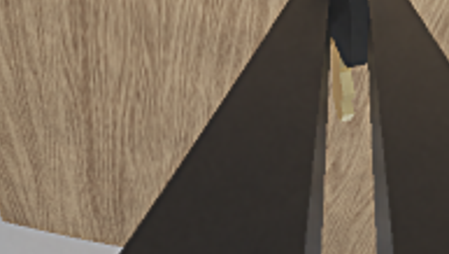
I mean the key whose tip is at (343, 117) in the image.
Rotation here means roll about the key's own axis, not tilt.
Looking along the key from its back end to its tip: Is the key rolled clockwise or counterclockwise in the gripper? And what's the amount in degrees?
17° counterclockwise
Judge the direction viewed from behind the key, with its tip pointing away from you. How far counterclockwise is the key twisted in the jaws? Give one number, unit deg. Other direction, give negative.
17
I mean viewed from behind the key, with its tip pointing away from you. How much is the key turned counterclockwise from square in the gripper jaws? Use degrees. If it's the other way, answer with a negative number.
17
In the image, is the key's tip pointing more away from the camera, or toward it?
Away
